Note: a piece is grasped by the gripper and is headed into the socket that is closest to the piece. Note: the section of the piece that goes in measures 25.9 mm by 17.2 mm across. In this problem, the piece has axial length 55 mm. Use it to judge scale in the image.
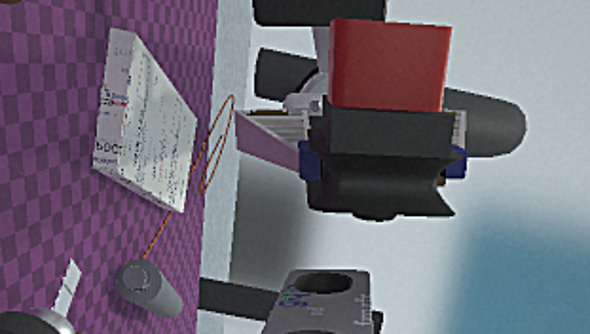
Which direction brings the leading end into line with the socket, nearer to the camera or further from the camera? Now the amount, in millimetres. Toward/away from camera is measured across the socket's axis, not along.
Can't tell exactly from this view: somewhere between 2 mm nearer and 10 mm further. I'd look again from closer, or from another side.

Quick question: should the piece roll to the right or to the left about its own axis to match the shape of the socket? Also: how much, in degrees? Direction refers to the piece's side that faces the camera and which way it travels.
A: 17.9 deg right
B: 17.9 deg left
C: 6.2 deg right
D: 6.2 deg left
D
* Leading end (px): [372, 213]
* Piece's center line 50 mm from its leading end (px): [386, 42]
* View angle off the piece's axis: 76.7 deg
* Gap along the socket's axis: 26 mm
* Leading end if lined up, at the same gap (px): [323, 209]
